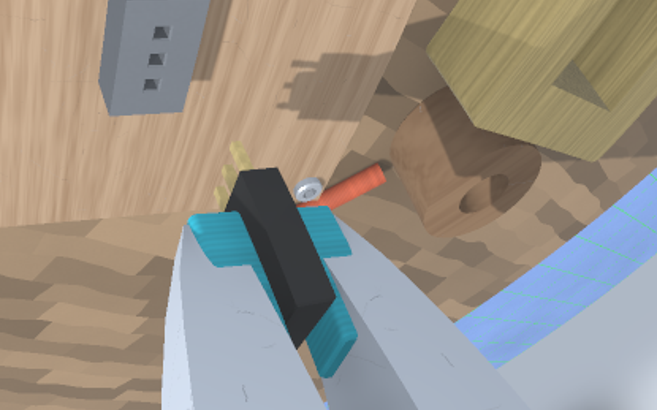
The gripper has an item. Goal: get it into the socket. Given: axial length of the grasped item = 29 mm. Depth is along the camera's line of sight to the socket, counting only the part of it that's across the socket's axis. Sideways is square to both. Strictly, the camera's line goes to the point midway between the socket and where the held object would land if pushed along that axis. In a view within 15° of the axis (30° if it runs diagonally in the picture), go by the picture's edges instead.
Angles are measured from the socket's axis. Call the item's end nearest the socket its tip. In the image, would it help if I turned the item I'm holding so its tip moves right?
Yes
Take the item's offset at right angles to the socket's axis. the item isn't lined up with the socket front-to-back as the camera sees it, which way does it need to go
forward, toward the camera
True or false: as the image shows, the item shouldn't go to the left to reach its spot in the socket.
False
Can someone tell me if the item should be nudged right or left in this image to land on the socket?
It should be nudged left.
